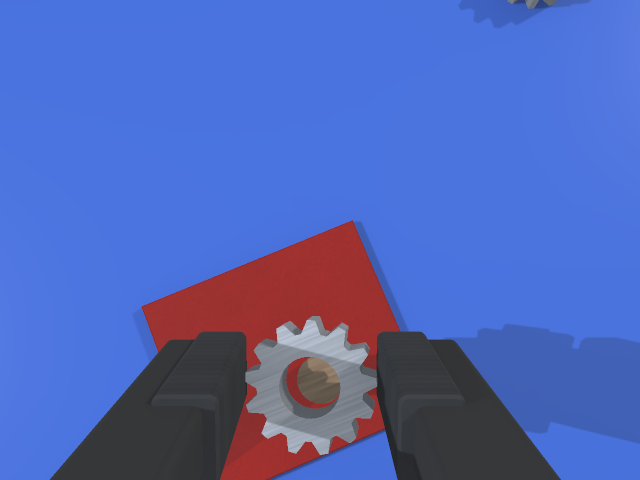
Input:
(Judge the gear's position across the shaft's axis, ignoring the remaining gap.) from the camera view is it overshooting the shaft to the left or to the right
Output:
to the left
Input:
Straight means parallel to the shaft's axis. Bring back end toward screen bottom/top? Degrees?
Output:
Toward screen top, 9°
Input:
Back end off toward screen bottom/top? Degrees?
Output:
Toward screen bottom, 9°
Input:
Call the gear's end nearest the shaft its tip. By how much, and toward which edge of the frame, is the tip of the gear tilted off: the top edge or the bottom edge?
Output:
9° toward the top edge
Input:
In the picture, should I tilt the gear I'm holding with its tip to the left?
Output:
Yes
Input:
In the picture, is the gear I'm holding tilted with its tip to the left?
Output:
No
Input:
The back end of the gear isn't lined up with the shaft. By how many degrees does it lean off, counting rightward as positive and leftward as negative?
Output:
-7°
